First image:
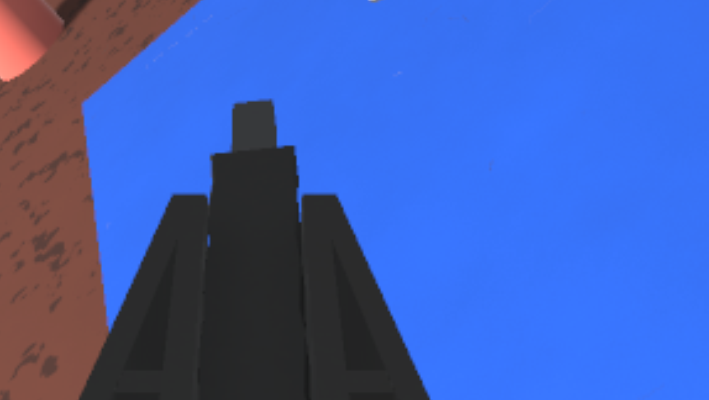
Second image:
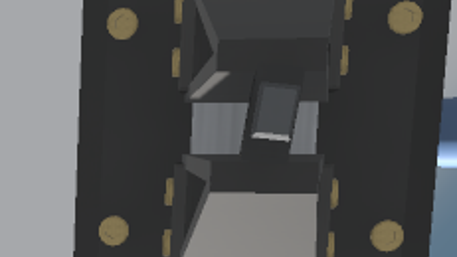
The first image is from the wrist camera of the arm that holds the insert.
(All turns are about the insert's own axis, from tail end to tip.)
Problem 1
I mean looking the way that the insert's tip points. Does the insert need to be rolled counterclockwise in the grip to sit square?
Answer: no
